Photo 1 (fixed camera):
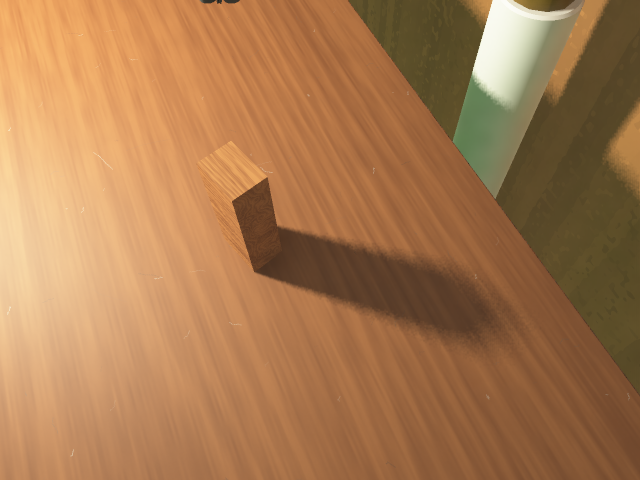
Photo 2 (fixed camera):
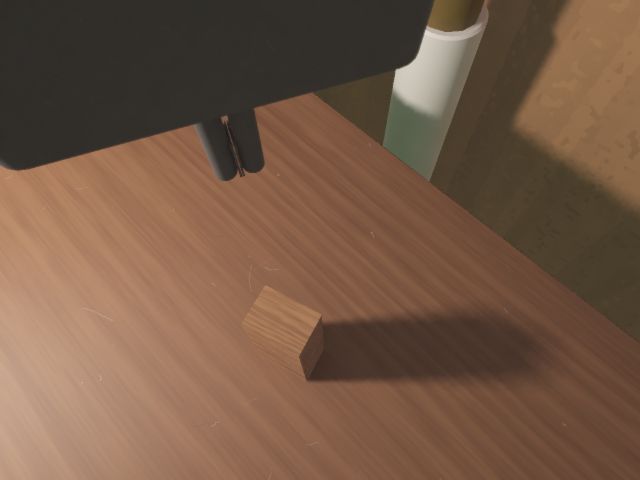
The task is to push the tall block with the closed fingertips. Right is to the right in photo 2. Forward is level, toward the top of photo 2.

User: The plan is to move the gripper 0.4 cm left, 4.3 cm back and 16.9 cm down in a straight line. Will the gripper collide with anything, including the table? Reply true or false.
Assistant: true
